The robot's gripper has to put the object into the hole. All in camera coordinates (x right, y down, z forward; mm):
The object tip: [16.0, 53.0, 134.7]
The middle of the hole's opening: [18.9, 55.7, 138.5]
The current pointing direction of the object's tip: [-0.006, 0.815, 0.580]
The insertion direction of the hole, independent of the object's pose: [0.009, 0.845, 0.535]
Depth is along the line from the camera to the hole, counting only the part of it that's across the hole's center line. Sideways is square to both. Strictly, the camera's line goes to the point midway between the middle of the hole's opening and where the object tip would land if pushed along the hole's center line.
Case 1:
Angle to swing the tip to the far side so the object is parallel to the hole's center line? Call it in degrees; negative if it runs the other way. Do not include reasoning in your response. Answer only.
-2.9
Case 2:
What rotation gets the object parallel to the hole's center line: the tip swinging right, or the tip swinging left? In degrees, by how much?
1.4° right
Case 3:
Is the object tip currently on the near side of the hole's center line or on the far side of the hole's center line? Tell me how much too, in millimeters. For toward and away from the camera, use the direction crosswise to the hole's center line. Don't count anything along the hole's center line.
2.3 mm to the near side
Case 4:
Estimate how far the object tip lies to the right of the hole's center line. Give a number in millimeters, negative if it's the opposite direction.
-2.6
